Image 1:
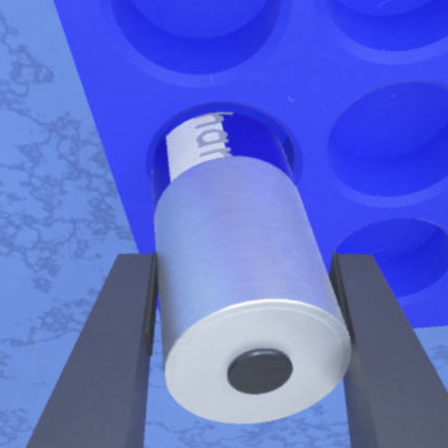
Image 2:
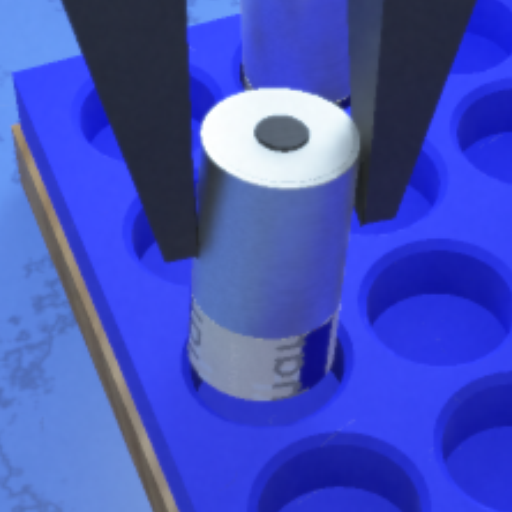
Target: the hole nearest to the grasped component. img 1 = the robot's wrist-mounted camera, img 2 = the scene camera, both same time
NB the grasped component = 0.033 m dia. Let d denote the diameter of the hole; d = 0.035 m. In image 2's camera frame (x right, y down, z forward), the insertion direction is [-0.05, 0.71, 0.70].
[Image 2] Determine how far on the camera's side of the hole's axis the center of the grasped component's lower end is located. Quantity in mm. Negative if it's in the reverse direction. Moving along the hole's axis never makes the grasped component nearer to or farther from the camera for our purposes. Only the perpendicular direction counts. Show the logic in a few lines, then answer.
Image 2: tip at [260, 348], hole at [267, 357]
Image 1: tip at [219, 171], hole at [224, 167]
Let g be the gap along the axis, d the offset away from image 2's camera, and s the offset to the right in image 2
s ≈ -1.5 mm
In image 2 it looks 2.1 mm out along the axis: 0.62 g + 0.79 d = 2.1
In image 1 it looks 0.9 mm out along the axis: 0.64 g - 0.76 d + 0.14 s = 0.9
Solving: g = 2.5 mm, d = 0.7 mm
Answer: -0.7
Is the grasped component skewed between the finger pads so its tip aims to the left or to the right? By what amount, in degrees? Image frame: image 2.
left, 7°
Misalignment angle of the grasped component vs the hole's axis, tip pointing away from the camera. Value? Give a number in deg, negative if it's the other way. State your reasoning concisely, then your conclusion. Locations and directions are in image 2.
If it were straight, the grasped component would be seen about 38° from end-on
It's seen about 46° from end-on
Its rear end leans 46 - 38 = 8° further from the camera, so its tip points nearer to the camera
Answer: -8
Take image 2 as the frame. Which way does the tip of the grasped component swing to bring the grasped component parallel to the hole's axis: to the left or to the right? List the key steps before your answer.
Tip at [260, 348]
50 mm back along its center line: [277, 177]
If it were straight, that would be at [254, 197]
The difference has a component of 24.4 px to the right
At about 4.83 px/mm, that's 24.4 / 4.83 = 5.1 mm
Its rear end leans asin(5.1 / 50) = 6° that way, so its tip points to the left
Answer: right
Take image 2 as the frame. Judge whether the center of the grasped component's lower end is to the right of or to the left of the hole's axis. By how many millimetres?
left, 1.5 mm
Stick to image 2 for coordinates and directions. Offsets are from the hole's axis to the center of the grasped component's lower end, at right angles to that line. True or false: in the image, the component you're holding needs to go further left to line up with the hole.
False
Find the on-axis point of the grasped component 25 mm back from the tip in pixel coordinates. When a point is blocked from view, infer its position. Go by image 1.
[232, 236]
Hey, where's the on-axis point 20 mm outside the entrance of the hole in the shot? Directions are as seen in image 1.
[224, 224]
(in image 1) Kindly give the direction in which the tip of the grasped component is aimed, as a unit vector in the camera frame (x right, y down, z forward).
[-0.12, -0.63, 0.77]
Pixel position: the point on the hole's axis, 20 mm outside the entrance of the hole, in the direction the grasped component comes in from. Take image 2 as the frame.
[265, 300]
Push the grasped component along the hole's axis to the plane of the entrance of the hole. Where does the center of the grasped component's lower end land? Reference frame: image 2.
[261, 355]
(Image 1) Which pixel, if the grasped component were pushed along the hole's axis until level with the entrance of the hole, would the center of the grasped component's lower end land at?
[219, 164]
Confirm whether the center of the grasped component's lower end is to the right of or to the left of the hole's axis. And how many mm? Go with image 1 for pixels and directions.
left, 1.3 mm
